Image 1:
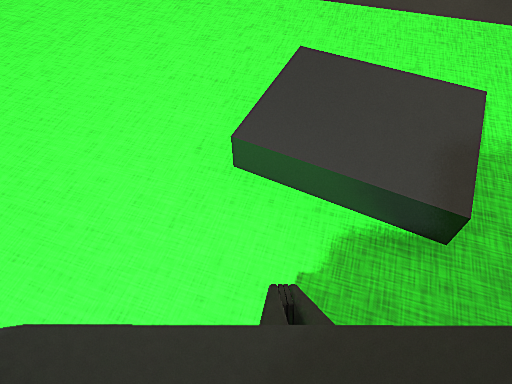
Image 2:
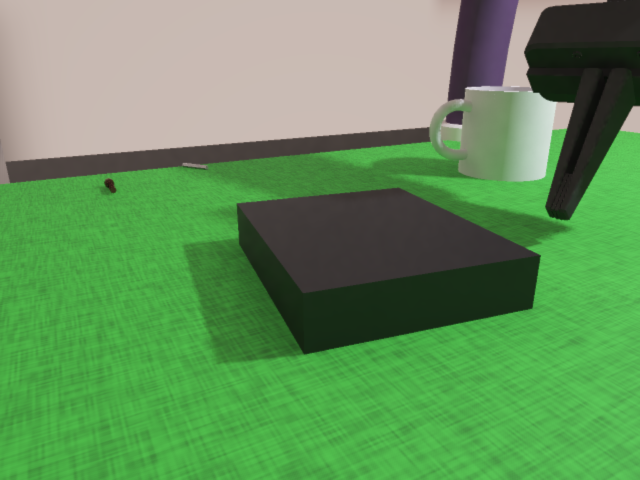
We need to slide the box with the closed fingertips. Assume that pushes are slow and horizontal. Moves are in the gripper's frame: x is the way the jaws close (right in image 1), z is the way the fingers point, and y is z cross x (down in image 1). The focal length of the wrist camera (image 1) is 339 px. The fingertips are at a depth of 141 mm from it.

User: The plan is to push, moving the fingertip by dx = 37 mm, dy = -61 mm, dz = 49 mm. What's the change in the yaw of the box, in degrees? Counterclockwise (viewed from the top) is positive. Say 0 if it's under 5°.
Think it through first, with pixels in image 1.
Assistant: The push goes from (282, 299) to (344, 160).
In image 1, it goes mostly up.
The center of mass is at (361, 128). Projected to the push's height, it's at (363, 122).
The push's line passes through the center of mass.
Pushing up, through the center of mass, slides it with almost no turn.
Answer: 0
